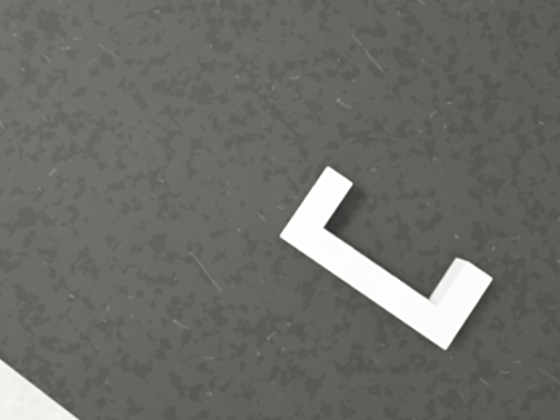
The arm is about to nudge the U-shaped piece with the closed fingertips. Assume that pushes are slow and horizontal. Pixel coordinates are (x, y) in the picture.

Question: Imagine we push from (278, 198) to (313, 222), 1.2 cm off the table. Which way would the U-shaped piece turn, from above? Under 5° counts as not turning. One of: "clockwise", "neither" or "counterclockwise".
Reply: neither
